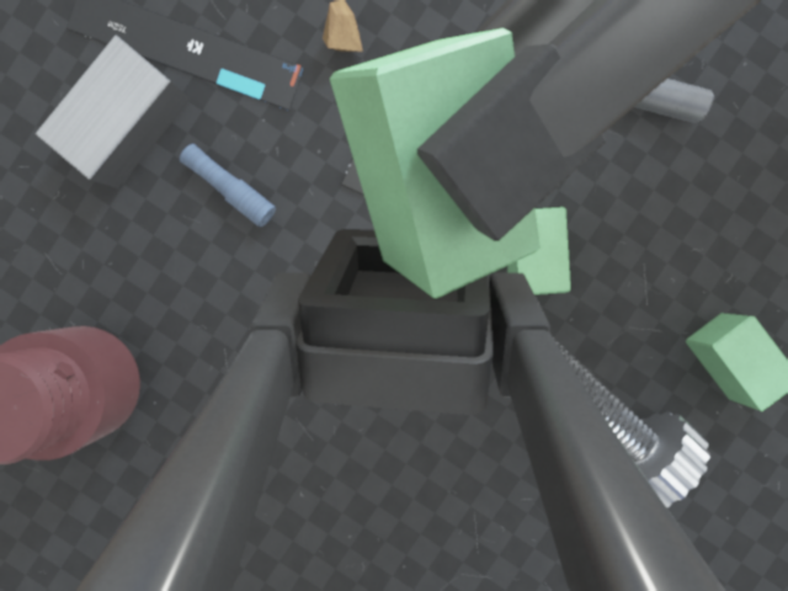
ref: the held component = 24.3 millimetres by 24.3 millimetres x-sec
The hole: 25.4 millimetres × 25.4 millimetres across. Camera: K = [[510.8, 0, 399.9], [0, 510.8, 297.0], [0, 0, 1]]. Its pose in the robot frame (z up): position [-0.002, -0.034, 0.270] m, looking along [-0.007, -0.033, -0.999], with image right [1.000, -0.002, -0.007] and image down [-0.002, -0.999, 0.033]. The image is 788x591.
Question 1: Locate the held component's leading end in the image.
[457, 258]

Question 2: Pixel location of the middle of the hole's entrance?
[401, 265]

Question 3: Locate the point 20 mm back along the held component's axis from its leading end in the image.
[437, 166]

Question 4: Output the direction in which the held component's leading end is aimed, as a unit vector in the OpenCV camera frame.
[0.25, 0.85, 0.46]

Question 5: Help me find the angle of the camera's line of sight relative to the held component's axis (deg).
65

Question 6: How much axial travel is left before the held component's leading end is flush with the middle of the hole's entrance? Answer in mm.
4.0 mm

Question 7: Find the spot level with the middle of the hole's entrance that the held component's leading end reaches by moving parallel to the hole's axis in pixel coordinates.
[456, 275]

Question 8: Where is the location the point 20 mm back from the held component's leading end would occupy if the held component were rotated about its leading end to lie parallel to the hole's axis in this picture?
[463, 164]

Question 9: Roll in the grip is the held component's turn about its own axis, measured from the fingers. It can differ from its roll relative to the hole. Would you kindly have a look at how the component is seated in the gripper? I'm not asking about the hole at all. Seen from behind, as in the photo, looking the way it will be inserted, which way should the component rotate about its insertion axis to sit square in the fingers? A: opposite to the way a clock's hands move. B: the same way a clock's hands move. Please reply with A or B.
B

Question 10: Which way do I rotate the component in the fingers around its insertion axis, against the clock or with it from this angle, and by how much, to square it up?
With the clock, 7°

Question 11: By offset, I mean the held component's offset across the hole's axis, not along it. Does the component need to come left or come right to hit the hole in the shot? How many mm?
Left, 12.1 mm

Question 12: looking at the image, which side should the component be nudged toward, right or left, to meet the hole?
left

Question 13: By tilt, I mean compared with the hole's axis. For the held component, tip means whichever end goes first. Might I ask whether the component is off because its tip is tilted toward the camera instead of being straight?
Yes

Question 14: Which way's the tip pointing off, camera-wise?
Toward the camera.

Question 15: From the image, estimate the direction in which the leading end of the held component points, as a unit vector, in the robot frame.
[0.24, -0.87, -0.43]

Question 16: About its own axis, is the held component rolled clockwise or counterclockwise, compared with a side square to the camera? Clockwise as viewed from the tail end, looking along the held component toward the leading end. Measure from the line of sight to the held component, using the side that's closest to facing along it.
Counterclockwise

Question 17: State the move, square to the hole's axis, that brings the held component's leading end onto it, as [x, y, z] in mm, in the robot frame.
[-11.9, 2.2, -4.0]

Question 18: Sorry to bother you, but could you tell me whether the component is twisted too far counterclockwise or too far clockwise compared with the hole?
Counterclockwise

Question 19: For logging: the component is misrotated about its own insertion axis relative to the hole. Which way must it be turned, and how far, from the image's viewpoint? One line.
clockwise 32 degrees

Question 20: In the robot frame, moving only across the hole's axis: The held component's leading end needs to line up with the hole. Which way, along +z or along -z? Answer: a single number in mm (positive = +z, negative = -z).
-4.0

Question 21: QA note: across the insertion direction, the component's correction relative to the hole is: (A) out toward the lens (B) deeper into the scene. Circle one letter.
B

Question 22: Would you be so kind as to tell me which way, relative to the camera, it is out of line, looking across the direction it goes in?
Toward the camera

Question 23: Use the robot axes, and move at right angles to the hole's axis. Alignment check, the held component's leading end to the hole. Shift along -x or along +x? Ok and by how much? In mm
11.9 mm -x
